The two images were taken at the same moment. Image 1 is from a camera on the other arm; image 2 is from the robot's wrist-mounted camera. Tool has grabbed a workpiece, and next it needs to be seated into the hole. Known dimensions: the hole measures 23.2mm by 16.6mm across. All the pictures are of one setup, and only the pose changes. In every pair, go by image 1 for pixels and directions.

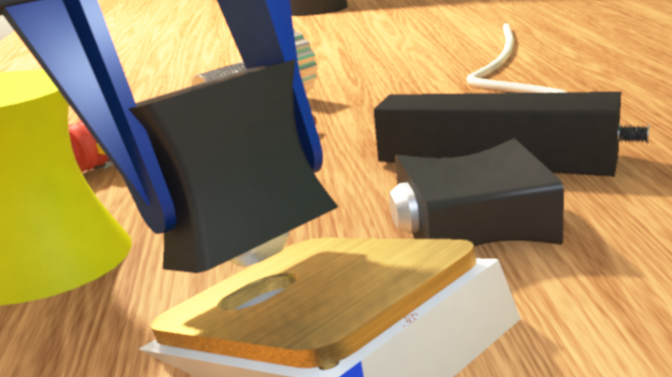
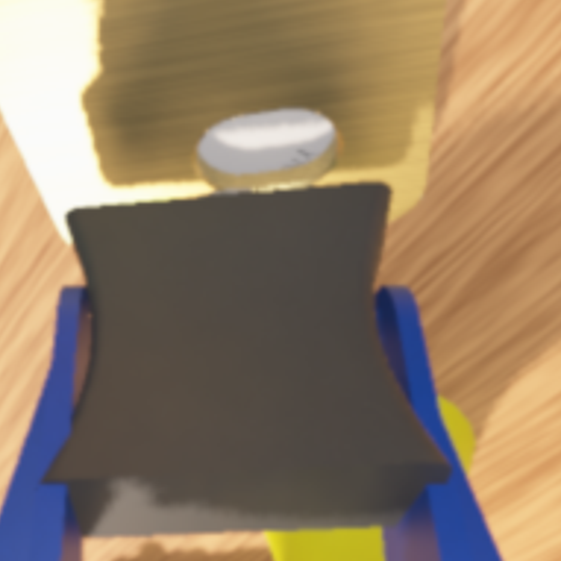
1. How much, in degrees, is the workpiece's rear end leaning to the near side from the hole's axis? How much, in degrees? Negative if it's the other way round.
0
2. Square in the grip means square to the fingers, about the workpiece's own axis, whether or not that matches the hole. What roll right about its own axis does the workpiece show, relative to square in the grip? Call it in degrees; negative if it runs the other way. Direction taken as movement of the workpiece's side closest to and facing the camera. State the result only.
7
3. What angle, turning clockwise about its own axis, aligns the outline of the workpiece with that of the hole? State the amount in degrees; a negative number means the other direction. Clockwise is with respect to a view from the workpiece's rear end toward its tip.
-4
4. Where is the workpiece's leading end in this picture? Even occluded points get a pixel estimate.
(260, 256)
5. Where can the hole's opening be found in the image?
(257, 290)
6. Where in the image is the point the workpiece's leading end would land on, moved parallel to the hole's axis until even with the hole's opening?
(267, 278)

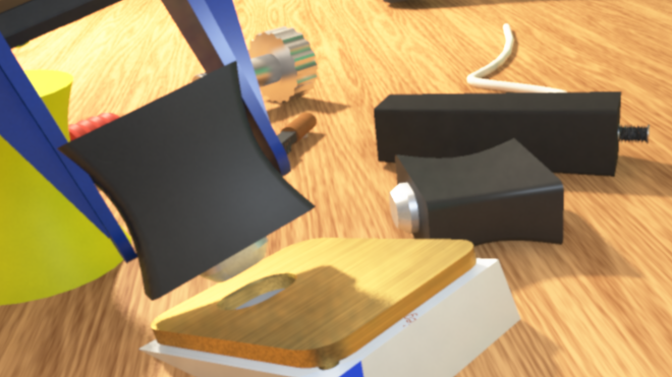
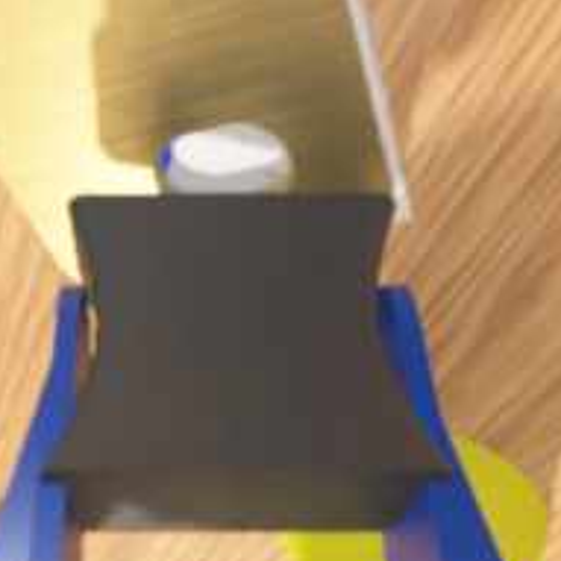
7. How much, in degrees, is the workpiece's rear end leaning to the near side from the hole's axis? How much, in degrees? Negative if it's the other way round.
-5
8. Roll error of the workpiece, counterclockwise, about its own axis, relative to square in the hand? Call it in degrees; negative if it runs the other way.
0
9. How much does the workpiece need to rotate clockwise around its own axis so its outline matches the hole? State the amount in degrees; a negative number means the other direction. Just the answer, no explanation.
-24
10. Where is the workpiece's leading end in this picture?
(241, 269)
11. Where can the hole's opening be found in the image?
(257, 290)
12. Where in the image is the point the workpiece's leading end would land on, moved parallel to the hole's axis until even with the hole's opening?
(249, 291)

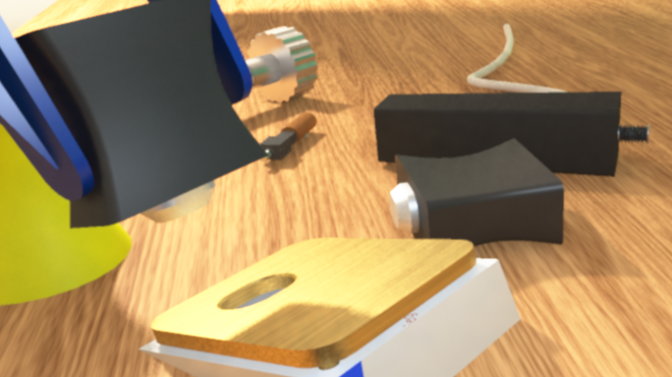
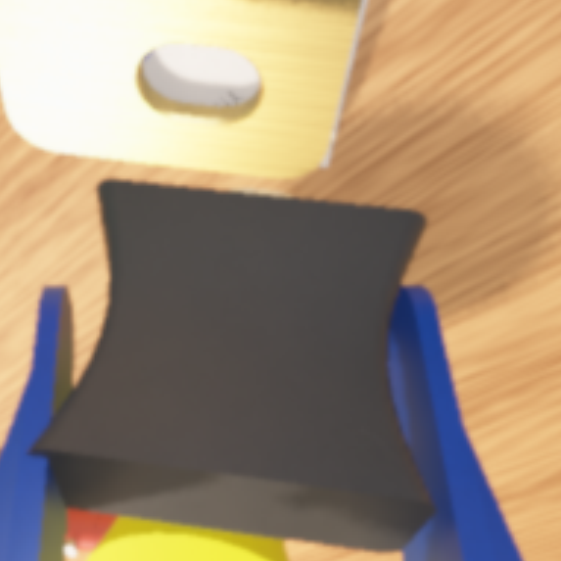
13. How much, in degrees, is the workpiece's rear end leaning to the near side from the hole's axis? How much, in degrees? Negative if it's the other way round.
-1
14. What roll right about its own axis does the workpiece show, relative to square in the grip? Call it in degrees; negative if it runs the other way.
1
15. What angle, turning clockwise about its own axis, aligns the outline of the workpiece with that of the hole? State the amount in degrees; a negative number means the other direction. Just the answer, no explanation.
0
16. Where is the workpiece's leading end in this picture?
(183, 212)
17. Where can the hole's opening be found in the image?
(257, 290)
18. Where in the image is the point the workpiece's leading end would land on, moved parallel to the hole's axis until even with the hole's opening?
(218, 313)

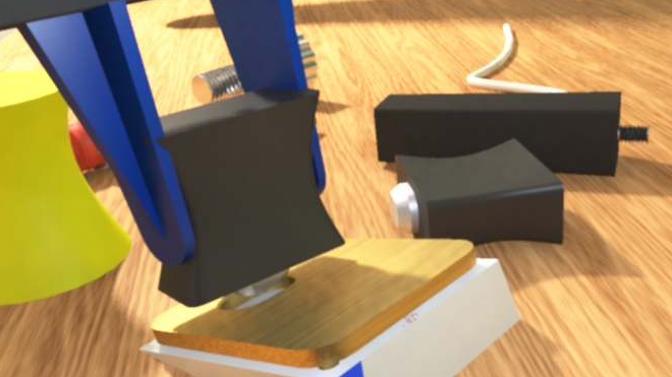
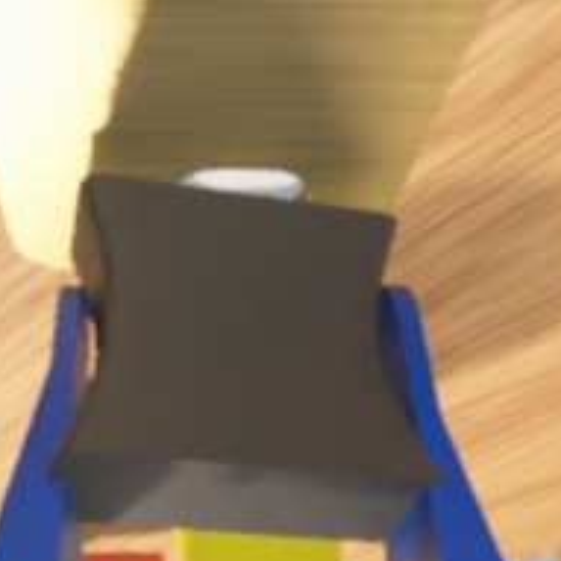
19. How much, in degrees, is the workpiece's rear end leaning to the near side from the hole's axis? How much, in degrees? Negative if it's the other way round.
7
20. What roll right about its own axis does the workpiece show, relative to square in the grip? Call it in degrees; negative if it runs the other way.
-11
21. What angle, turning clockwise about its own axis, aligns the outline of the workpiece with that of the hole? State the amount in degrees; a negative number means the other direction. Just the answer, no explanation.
-11
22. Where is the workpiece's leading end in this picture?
(259, 284)
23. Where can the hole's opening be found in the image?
(257, 290)
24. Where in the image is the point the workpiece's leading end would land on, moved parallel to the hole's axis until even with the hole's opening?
(260, 288)

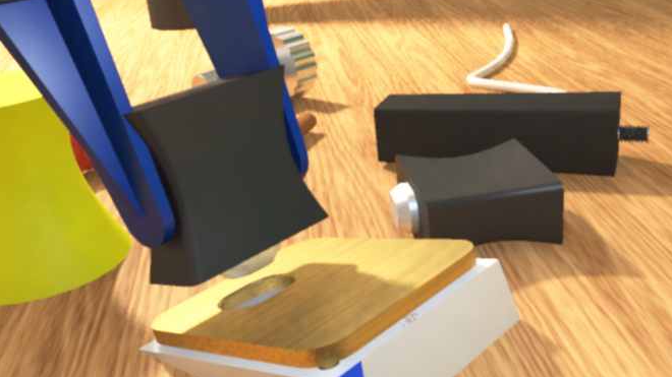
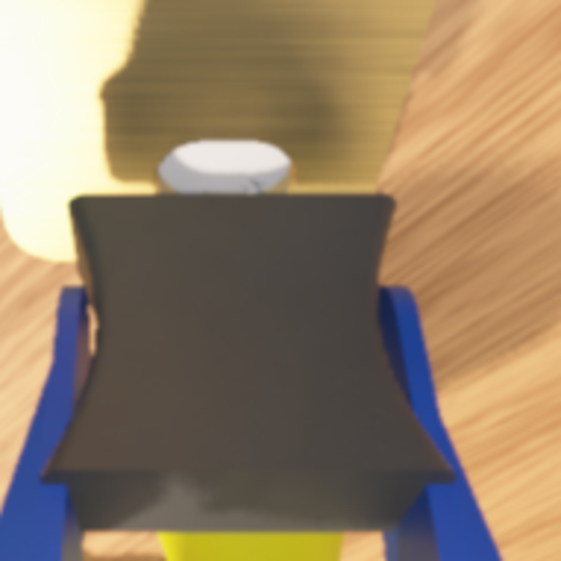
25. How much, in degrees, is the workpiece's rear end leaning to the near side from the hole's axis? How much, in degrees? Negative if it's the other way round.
0
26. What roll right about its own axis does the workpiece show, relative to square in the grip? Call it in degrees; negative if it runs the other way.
0
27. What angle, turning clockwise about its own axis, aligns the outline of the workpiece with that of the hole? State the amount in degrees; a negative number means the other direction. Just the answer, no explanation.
0
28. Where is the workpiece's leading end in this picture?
(250, 268)
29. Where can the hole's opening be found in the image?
(257, 290)
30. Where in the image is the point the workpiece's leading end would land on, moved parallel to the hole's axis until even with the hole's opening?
(257, 290)

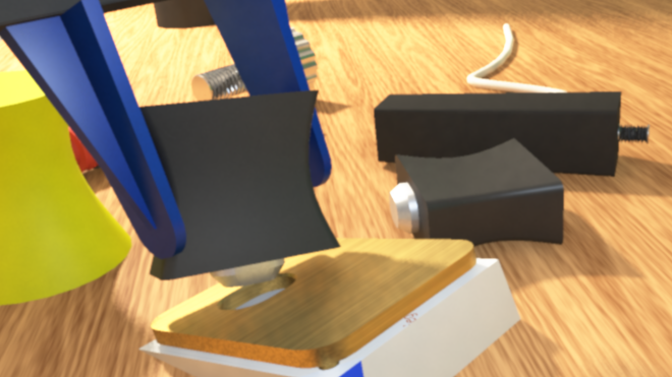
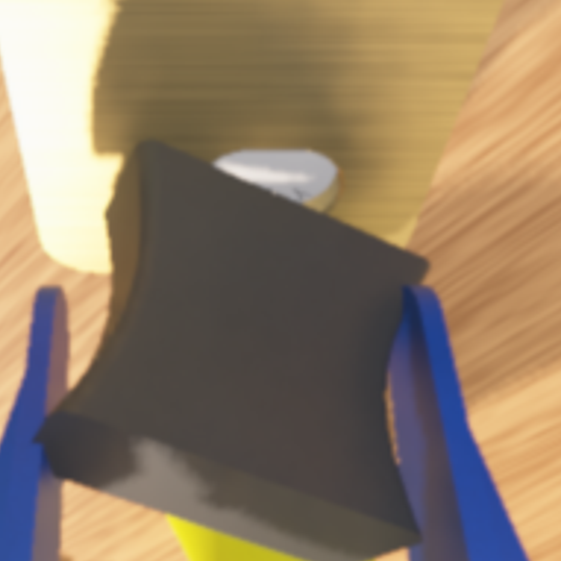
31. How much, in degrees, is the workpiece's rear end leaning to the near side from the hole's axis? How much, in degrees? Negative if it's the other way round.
-8
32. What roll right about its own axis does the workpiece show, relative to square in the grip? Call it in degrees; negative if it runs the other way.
-21
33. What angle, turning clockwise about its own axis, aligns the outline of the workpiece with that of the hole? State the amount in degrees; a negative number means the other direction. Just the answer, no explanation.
-21
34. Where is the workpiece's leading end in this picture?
(250, 281)
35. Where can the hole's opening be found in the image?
(257, 290)
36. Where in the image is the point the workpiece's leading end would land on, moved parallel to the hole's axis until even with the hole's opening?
(252, 290)
